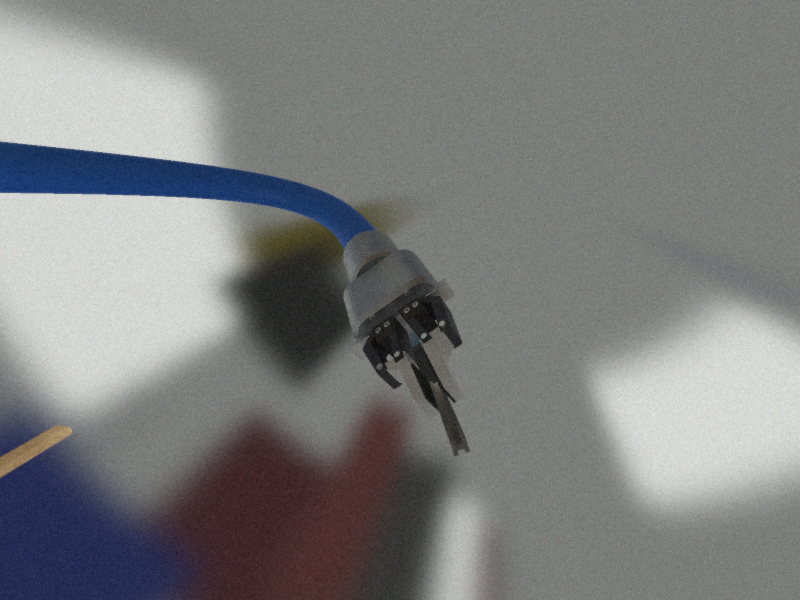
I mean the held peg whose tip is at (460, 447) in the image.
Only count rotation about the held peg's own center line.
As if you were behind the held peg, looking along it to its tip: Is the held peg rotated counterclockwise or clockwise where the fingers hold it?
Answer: Counterclockwise
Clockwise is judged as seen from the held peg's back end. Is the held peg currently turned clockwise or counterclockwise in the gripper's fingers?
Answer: Counterclockwise
